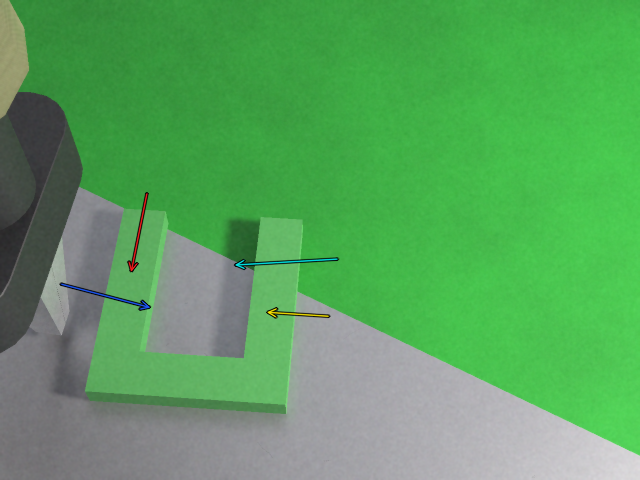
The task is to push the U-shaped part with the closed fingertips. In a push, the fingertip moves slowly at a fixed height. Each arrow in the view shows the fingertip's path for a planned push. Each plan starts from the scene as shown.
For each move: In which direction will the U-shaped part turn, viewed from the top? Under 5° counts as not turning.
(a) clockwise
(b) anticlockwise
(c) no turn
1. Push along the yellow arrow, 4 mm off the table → c
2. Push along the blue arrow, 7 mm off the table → c
